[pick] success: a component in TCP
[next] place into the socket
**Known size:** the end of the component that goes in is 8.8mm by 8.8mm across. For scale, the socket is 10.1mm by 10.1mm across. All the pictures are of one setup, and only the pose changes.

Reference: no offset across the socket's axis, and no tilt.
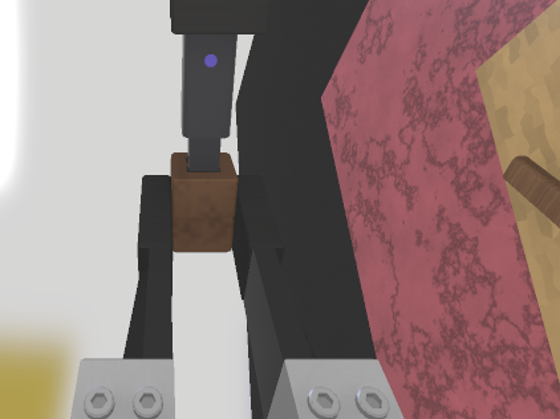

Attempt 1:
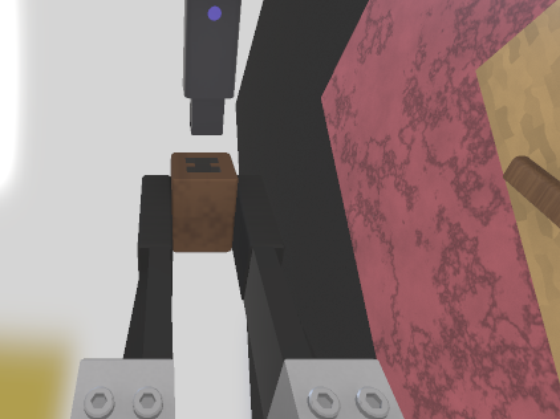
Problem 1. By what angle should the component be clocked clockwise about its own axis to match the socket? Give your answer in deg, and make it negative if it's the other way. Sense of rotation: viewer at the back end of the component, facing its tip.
0

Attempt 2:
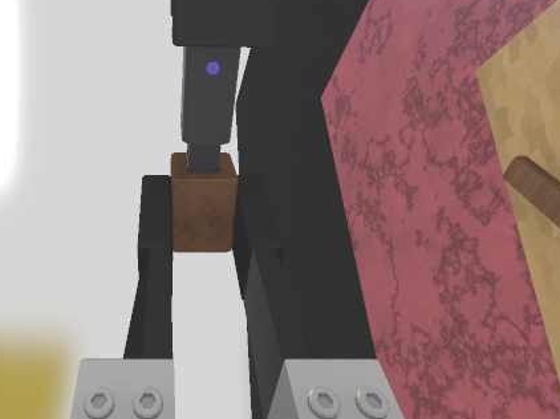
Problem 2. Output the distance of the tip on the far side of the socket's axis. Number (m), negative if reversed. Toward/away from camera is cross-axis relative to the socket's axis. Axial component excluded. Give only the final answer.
-0.0016
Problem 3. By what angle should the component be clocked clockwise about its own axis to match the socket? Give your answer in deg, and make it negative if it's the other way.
0

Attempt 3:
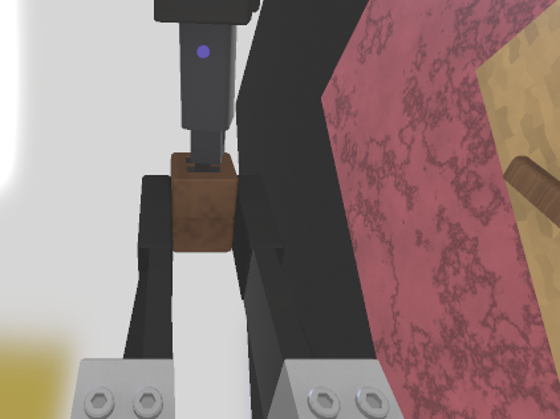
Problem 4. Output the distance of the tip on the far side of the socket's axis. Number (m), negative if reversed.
0.0002
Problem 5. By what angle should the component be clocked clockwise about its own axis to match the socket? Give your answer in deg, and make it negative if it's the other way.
-16
